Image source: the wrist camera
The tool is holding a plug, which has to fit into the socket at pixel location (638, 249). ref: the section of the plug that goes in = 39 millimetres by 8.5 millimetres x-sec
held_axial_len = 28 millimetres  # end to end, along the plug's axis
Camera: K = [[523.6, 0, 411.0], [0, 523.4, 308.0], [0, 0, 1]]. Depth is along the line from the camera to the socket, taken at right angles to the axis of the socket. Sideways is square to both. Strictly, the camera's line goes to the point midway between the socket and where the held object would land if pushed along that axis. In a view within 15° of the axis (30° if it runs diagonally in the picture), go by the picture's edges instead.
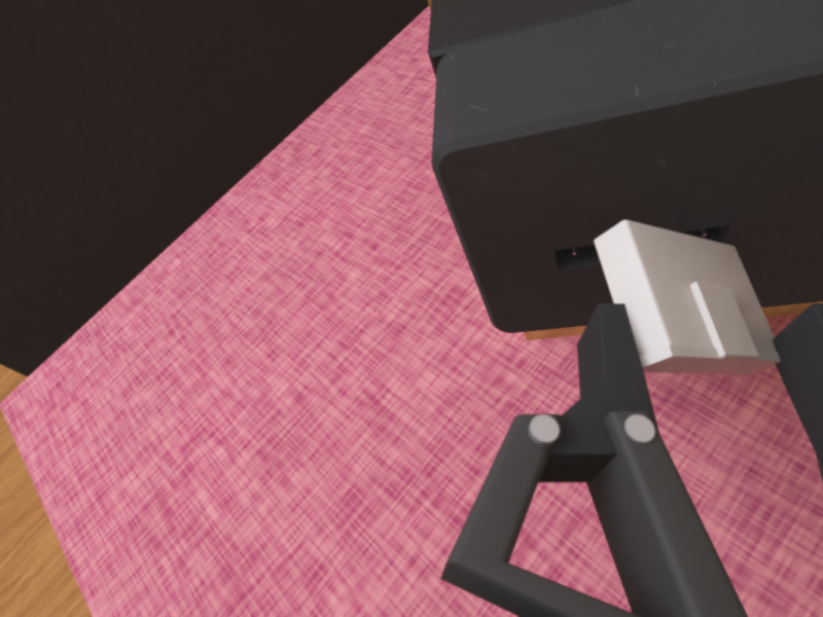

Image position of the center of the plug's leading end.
(667, 243)

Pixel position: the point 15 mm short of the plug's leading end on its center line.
(691, 305)

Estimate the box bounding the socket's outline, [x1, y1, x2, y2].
[554, 224, 731, 270]

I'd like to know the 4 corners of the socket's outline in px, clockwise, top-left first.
(554, 250), (731, 224), (724, 248), (557, 270)

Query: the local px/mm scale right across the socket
4.4

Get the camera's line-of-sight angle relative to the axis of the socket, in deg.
54

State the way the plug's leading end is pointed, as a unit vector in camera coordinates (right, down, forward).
[-0.14, -0.91, 0.39]

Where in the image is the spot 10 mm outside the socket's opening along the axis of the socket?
(645, 282)

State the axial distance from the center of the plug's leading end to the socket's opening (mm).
7.7

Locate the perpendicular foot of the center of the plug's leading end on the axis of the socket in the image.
(643, 274)

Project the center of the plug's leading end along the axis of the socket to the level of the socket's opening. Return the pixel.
(661, 216)

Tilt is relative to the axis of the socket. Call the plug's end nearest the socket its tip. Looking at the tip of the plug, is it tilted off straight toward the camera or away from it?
Toward

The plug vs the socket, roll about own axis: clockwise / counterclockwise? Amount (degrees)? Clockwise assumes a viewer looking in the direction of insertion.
47° clockwise

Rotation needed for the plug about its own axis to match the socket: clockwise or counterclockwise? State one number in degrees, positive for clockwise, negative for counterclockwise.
-47

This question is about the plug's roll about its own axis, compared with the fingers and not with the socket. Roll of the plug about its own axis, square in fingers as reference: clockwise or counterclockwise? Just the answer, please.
Clockwise

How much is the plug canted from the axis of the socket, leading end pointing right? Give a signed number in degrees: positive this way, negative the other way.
-6

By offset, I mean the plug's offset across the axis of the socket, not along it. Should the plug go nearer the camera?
No
